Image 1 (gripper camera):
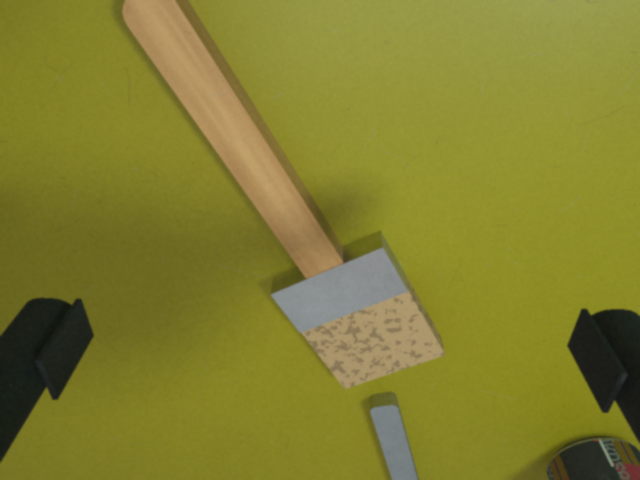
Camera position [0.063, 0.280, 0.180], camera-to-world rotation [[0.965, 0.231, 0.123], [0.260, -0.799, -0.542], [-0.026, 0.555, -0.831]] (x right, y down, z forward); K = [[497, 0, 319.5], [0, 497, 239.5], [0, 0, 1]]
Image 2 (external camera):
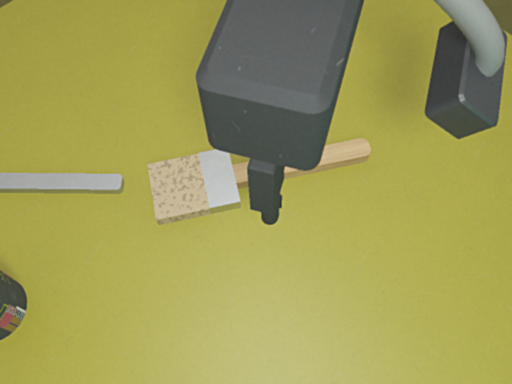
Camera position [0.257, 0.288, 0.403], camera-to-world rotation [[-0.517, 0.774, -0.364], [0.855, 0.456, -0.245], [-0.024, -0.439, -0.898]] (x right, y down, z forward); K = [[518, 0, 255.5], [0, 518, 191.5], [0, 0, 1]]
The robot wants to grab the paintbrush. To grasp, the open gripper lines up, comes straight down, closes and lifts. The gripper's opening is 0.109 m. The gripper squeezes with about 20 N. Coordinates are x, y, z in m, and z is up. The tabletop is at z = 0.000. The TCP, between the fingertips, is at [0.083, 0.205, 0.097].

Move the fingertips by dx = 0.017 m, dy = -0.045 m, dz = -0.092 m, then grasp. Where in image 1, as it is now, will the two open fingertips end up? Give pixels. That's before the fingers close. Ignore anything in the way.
[215, 254] and [468, 259]

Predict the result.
It's held firmly, and lifts cleanly.

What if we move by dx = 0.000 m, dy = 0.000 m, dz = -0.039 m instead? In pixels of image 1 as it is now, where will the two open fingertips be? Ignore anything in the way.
[143, 225] and [519, 232]

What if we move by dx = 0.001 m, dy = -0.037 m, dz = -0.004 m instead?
[96, 404] and [497, 414]
